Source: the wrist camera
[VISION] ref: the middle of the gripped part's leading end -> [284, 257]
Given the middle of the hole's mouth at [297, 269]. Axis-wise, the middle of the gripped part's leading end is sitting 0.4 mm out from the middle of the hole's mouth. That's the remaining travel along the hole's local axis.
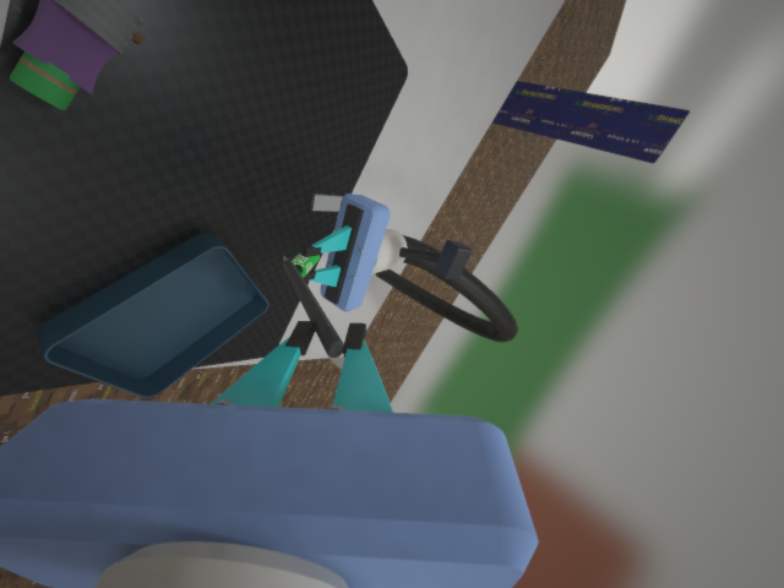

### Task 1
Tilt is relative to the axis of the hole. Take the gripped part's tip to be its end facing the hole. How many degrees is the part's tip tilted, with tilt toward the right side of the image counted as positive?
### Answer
-30°
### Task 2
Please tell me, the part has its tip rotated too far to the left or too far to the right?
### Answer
Too far to the left.
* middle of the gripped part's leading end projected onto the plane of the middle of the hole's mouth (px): [284, 257]
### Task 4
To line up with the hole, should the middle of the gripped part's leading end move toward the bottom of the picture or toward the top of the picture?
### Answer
down
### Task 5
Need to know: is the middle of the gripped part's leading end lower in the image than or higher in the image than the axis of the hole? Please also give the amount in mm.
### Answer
higher, 11.8 mm
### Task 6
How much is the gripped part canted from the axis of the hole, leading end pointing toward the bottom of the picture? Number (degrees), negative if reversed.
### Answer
-1
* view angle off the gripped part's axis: 19°
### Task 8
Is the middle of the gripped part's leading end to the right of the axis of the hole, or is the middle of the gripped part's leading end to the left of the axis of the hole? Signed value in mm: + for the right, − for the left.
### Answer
-9.7
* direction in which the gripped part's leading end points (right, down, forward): [-0.47, -0.40, 0.79]
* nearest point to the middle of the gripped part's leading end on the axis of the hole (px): [297, 269]
